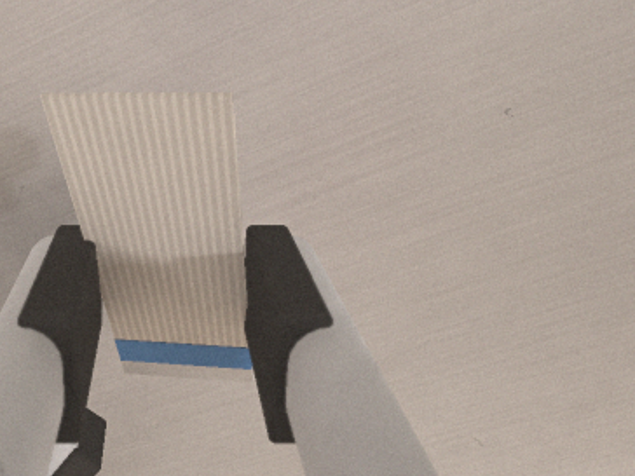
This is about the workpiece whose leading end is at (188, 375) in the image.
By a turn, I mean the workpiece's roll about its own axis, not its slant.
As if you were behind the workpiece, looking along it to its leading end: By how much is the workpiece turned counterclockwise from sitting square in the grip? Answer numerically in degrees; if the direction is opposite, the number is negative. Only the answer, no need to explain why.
-9

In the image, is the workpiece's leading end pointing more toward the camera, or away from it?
Away
